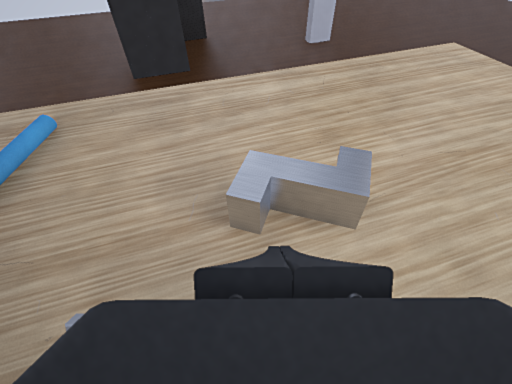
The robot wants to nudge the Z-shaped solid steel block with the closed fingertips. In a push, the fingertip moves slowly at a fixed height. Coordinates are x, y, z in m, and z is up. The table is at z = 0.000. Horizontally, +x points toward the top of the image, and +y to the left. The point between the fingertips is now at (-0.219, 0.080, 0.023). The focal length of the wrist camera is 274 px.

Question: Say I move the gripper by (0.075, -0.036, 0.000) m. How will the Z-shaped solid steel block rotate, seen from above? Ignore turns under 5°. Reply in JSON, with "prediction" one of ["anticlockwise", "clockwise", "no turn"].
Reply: {"prediction": "anticlockwise"}

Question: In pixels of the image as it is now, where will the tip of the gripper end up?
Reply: (323, 162)

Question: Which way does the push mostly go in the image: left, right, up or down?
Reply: up
